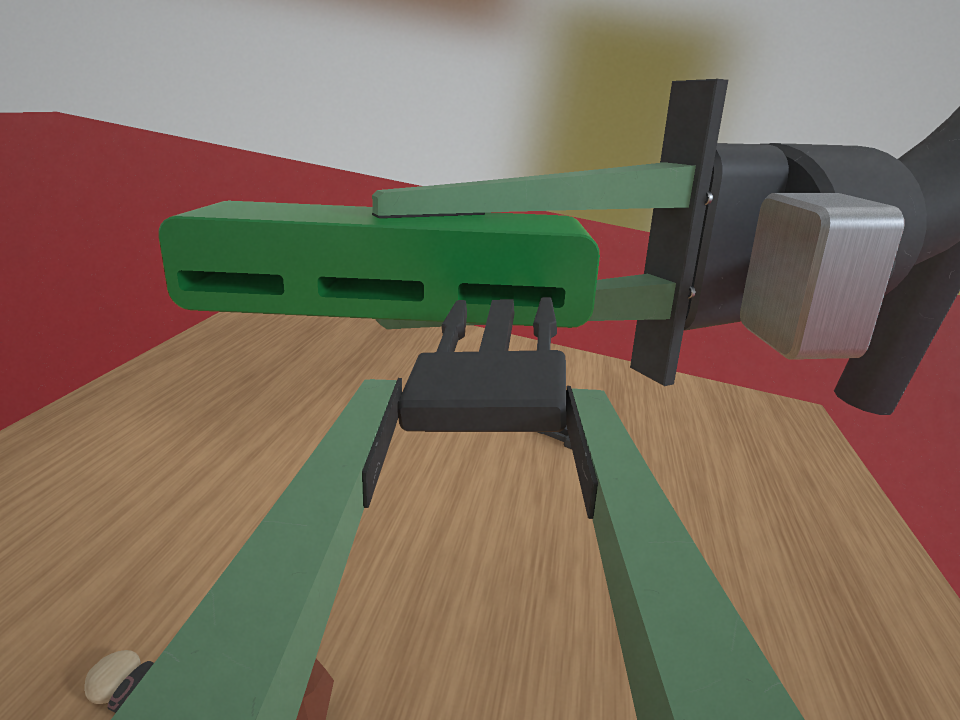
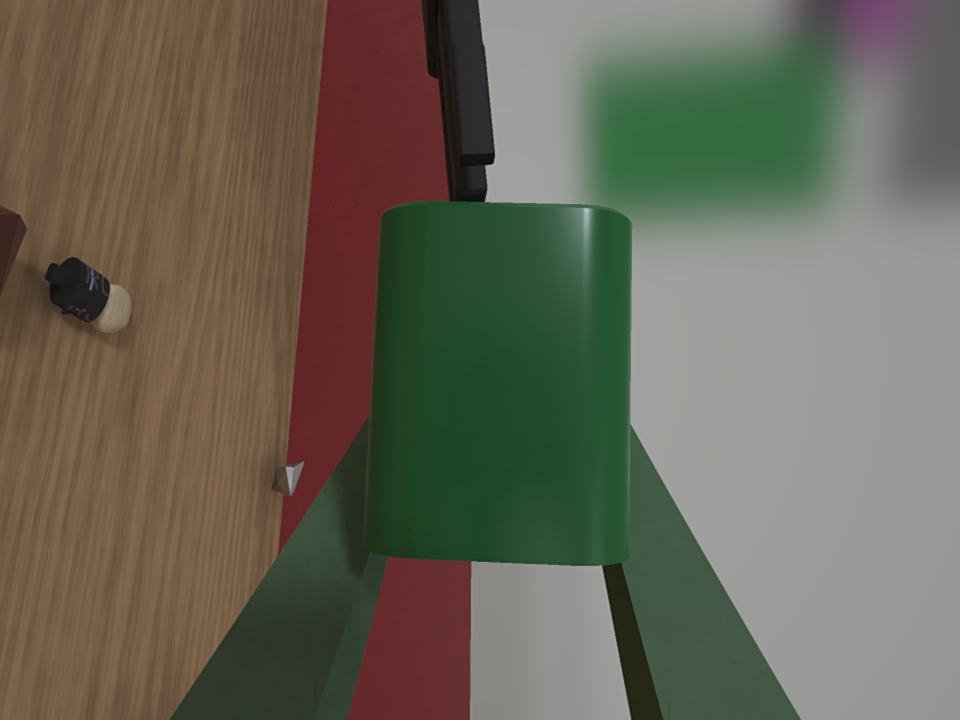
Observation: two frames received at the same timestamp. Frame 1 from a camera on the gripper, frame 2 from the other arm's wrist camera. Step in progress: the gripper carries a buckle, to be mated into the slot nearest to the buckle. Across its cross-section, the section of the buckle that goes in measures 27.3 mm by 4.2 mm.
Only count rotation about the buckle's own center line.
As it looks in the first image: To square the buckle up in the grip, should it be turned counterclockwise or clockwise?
Clockwise

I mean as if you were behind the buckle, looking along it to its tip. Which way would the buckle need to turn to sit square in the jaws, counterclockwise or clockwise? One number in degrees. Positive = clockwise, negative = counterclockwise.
7.0
